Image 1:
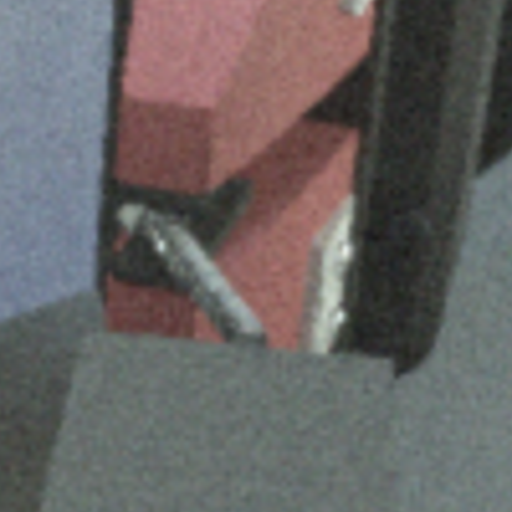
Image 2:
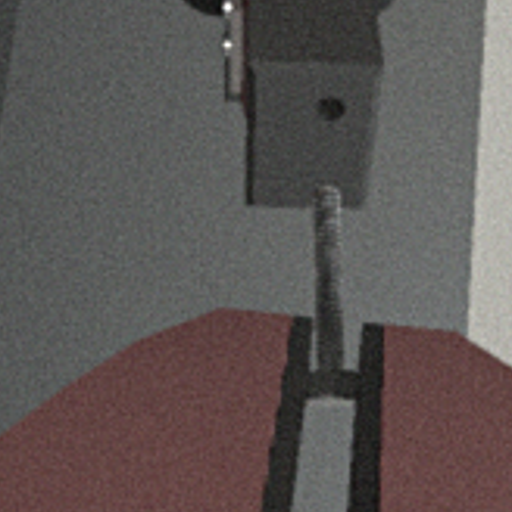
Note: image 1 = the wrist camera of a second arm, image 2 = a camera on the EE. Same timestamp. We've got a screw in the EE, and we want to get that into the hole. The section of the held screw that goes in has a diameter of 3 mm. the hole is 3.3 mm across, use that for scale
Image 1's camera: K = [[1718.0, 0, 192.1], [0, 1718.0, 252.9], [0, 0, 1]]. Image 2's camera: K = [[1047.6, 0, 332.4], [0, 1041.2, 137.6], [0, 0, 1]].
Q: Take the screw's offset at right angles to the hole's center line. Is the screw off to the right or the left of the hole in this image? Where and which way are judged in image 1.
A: The left
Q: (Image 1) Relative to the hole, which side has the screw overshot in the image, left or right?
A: Left
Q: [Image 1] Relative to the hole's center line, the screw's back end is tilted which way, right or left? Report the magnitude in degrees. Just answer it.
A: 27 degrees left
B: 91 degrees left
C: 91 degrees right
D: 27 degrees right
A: A
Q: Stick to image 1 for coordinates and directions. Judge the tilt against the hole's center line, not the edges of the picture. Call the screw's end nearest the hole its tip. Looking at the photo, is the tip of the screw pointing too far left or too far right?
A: It's pointing too far right.
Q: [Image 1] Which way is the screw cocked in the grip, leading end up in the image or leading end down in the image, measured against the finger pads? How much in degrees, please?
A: 7 degrees down
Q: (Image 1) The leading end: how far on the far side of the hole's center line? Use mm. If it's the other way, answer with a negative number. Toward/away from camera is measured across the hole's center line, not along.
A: 0
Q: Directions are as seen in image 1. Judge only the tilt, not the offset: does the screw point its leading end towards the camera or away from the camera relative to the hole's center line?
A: Away
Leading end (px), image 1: [251, 345]
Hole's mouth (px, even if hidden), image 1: [306, 408]
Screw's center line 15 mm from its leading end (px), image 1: [175, 246]
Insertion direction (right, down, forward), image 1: [-0.07, 0.48, -0.87]
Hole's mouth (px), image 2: [330, 109]
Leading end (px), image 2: [325, 191]
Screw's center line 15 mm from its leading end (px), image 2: [329, 336]
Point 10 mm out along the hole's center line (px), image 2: [334, 171]
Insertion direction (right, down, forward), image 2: [-0.05, -0.65, 0.76]
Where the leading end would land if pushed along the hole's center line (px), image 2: [322, 138]
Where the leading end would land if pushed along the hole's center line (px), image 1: [246, 409]
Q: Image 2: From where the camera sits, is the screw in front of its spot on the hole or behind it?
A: behind
